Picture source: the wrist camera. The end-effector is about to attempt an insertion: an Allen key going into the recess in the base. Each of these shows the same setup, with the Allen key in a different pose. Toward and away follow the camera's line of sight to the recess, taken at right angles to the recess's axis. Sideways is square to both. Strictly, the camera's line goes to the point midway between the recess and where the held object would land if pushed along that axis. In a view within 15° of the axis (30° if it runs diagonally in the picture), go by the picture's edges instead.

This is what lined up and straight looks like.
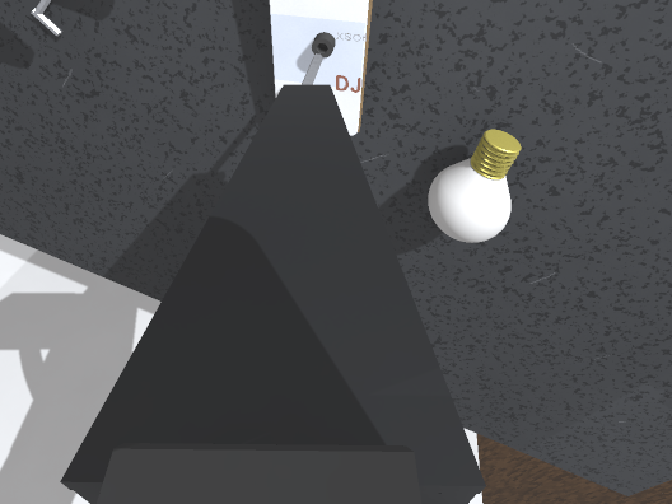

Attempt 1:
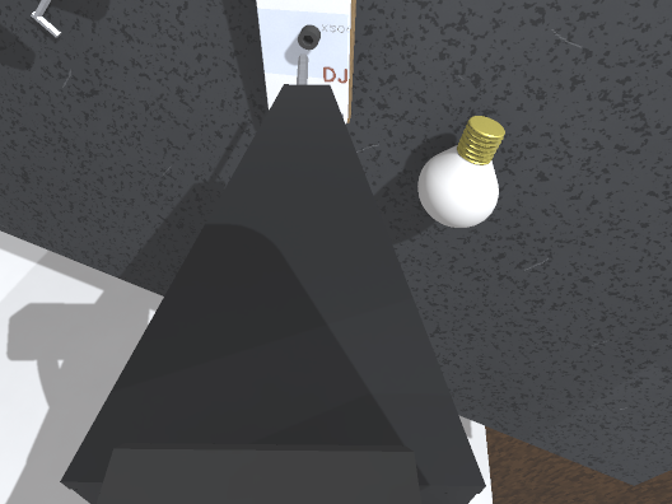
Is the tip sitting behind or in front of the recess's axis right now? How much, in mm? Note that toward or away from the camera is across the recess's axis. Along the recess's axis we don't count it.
0.7 mm in front
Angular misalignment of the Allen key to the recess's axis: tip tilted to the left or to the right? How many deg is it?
10.9° left
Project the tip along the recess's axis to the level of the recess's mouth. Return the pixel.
x=311, y=40

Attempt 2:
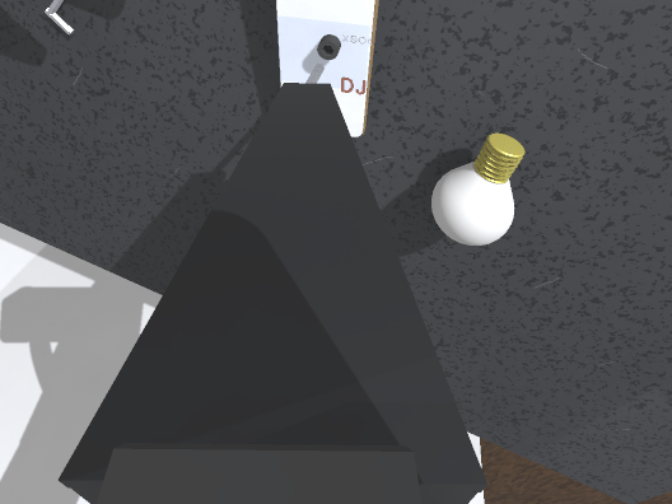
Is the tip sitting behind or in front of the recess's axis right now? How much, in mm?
3.1 mm behind
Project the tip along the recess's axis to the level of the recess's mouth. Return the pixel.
x=325, y=56

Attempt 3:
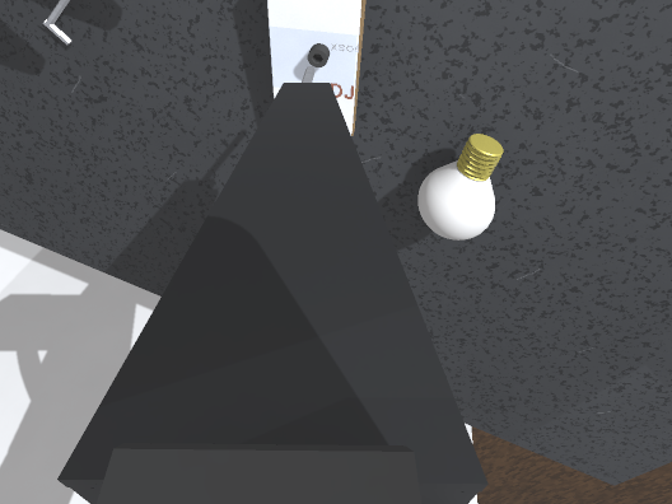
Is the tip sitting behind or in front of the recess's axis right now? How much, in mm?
4.2 mm in front
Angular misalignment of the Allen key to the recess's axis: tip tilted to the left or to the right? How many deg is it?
2.7° left
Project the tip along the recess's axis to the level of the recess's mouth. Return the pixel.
x=318, y=50

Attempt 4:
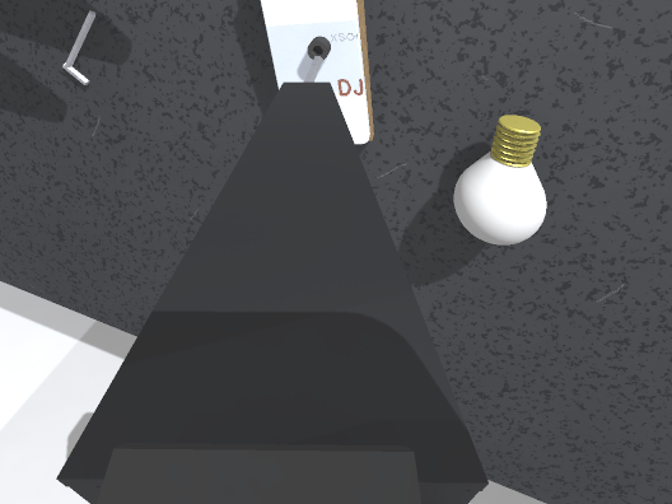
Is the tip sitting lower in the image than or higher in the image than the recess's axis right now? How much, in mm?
0.3 mm higher
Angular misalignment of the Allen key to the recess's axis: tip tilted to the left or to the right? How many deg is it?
2.1° left
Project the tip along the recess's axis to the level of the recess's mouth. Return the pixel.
x=323, y=51

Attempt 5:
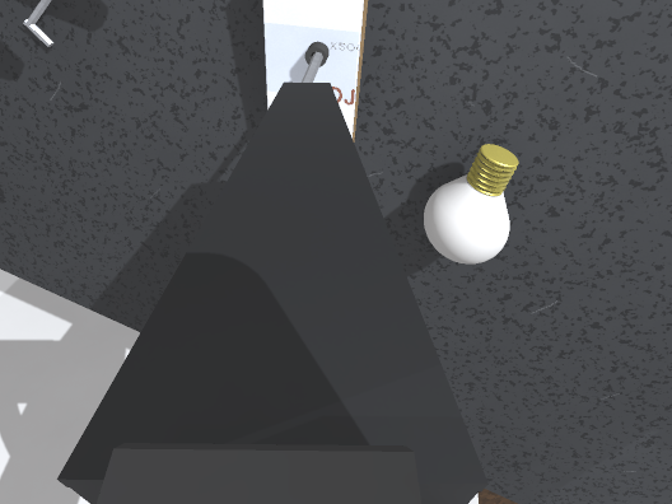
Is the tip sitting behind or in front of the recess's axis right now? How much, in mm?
3.0 mm in front
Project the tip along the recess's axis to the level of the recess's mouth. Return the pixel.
x=320, y=52

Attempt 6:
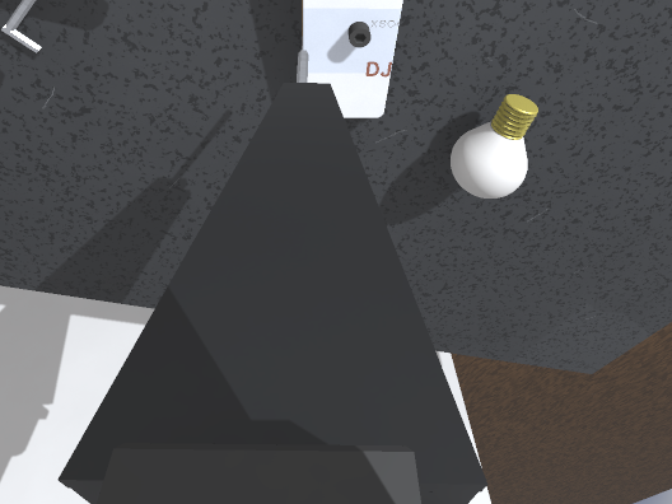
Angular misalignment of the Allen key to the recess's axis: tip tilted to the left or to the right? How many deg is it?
1.6° right
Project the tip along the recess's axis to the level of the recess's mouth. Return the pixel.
x=303, y=41

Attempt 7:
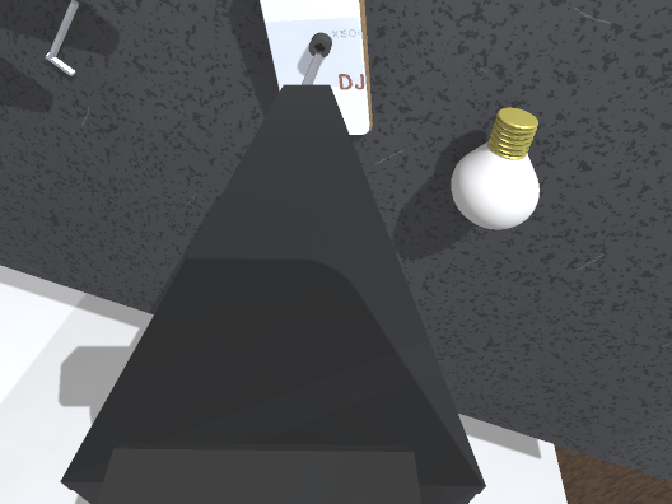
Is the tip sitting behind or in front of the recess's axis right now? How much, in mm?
0.4 mm in front
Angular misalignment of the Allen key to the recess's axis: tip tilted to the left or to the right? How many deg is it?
0.8° right
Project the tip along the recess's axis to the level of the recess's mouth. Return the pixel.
x=321, y=48
